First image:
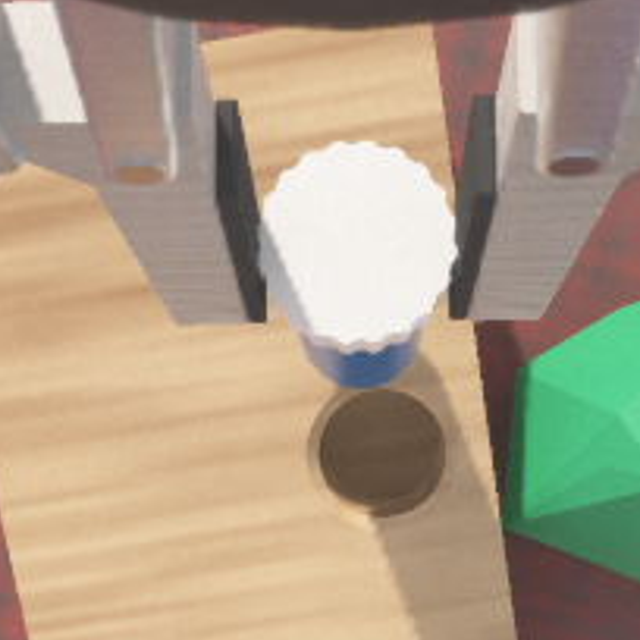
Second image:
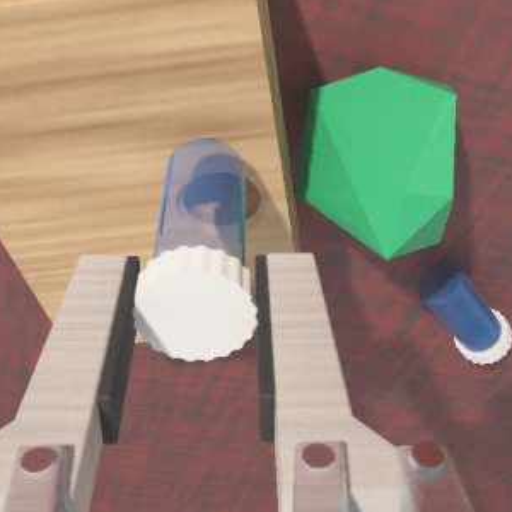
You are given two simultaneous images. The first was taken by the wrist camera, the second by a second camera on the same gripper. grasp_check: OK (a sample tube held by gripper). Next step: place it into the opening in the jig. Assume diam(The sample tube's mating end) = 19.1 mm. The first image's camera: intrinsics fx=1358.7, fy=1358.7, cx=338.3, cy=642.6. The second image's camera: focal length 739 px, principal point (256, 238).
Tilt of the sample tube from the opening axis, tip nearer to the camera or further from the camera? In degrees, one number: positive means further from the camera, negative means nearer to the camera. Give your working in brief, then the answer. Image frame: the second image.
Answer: If it were straight, the sample tube would be seen about 45° from end-on
It's seen about 33° from end-on
Its back end leans 45 - 33 = 12° nearer to the camera, so its tip points further from the camera
Answer: 12

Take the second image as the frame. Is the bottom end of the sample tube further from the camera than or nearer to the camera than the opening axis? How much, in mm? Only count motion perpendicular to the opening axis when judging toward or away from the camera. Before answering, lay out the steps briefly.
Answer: Tip at (206, 169), opening at (221, 205)
Gap along the axis ≈ 7.0 mm
Pushed straight in, it lands at (206, 150)
Its miss has a component of 54.9 px nearer to the camera
Scale that way ≈ 2.69 px/mm
Offset = 54.9 / 2.69 = 20.4 mm
Answer: nearer, 20.4 mm

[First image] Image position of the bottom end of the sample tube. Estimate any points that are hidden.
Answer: (360, 328)

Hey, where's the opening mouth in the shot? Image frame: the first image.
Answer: (382, 455)

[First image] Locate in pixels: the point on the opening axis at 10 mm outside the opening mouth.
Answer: (383, 462)

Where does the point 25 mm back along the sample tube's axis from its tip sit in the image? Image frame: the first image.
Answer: (359, 293)

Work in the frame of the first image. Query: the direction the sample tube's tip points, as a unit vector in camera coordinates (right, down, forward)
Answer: [0.03, -0.03, 1.00]

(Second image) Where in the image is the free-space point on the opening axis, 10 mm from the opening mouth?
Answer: (221, 233)

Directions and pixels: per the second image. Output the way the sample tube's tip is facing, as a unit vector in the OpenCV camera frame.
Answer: [-0.01, -0.61, 0.79]

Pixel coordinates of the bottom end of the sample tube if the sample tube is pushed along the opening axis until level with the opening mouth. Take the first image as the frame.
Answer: (360, 327)

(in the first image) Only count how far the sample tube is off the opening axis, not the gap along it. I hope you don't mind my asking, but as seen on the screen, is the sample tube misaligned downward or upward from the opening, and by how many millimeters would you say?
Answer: Upward, 20.6 mm
